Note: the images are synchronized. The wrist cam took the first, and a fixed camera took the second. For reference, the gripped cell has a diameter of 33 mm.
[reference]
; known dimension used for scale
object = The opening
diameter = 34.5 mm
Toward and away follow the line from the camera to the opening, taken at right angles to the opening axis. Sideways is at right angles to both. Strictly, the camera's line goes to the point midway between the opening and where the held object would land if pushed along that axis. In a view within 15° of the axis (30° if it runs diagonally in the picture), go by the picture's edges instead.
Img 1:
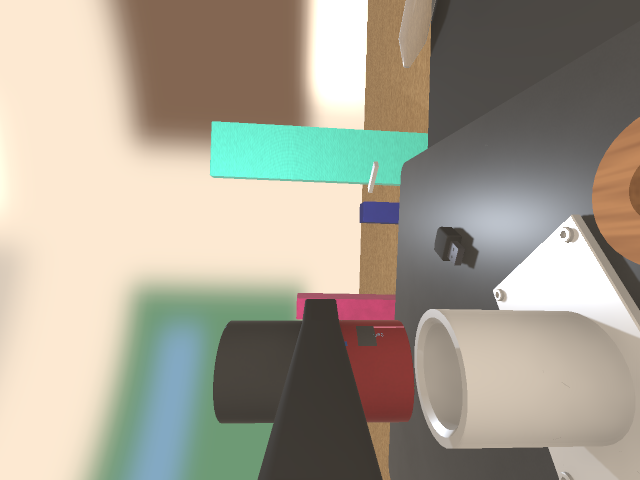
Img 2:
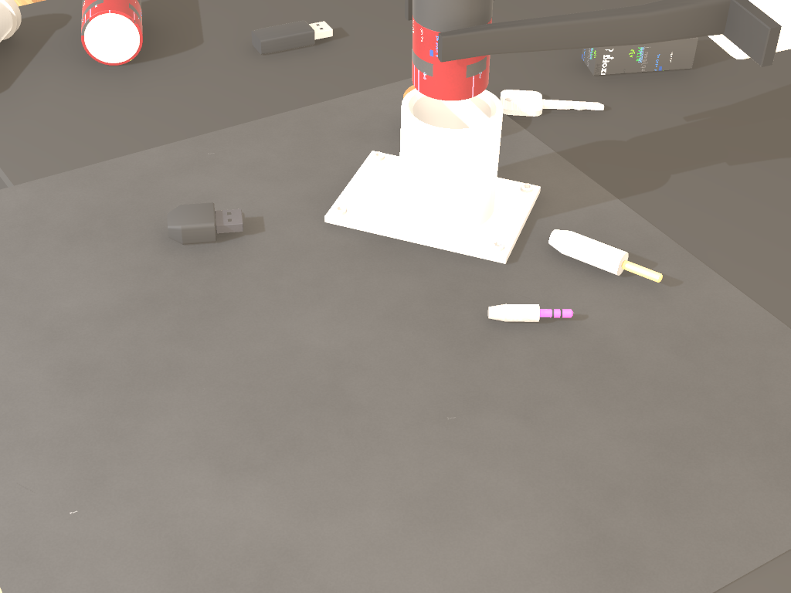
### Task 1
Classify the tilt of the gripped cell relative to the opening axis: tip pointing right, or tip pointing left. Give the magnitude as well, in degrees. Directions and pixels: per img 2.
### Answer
right, 2°
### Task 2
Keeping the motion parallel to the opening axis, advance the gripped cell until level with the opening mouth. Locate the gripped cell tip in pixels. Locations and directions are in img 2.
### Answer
(448, 105)
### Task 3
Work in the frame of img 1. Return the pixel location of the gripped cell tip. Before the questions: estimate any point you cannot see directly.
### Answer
(401, 368)
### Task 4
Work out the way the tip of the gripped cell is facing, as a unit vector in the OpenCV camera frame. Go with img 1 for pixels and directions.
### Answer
[1.00, 0.00, 0.02]
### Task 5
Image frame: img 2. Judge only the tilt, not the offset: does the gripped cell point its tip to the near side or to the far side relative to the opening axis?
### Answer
far side
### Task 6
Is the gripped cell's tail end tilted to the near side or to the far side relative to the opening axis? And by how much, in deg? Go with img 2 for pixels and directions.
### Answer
near side, 3°
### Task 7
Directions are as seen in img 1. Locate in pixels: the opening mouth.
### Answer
(435, 373)
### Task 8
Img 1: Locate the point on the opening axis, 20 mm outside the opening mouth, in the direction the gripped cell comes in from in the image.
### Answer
(380, 373)
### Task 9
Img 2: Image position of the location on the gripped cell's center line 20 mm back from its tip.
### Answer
(451, 39)
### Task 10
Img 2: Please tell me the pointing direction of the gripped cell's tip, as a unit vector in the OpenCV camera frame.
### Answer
[0.00, 0.75, 0.67]
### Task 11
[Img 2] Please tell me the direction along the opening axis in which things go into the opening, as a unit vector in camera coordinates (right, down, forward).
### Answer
[-0.03, 0.78, 0.62]
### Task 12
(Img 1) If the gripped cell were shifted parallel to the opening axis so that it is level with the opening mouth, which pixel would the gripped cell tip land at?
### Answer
(435, 368)
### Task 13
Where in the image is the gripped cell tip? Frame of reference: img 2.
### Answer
(450, 80)
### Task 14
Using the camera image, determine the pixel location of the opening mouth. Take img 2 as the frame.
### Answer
(452, 106)
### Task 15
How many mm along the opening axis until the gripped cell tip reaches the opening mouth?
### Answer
12 mm
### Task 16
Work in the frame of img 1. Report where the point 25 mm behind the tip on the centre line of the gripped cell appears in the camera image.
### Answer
(330, 368)
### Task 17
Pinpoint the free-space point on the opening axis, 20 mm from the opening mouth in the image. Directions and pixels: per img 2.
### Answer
(455, 65)
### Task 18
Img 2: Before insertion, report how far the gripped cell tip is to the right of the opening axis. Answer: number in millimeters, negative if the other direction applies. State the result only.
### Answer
-2
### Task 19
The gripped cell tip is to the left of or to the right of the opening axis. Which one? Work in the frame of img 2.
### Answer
left
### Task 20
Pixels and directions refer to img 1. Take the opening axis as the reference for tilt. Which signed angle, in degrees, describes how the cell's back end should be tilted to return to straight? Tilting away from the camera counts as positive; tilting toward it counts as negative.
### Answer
-4°
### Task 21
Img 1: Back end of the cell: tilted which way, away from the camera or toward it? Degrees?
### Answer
Away from the camera, 4°
